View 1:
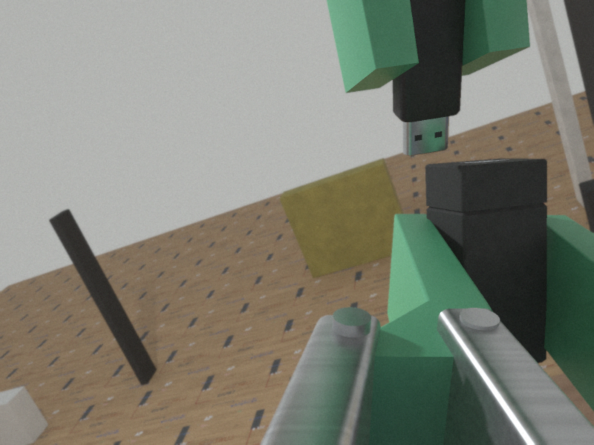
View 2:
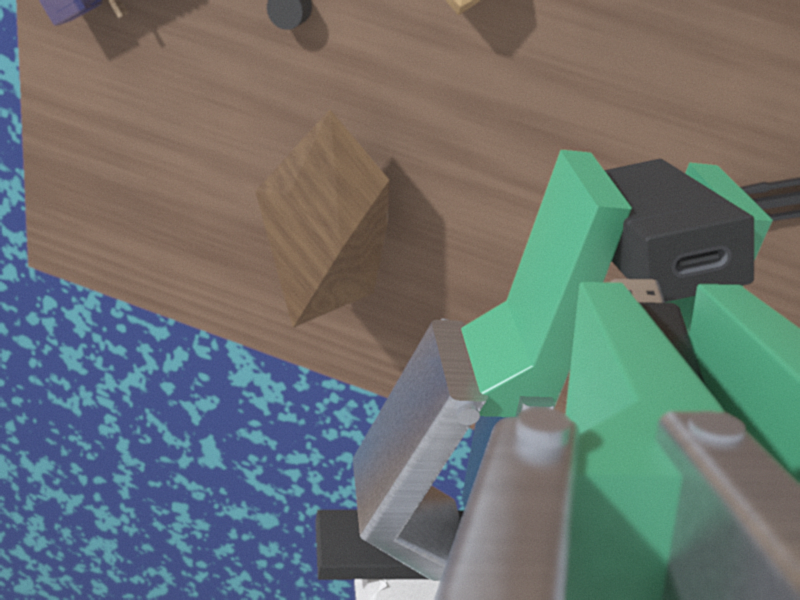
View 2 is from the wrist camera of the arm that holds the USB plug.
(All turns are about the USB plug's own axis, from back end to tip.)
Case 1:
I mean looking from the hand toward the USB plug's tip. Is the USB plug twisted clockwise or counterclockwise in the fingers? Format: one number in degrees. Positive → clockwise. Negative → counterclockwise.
0.0
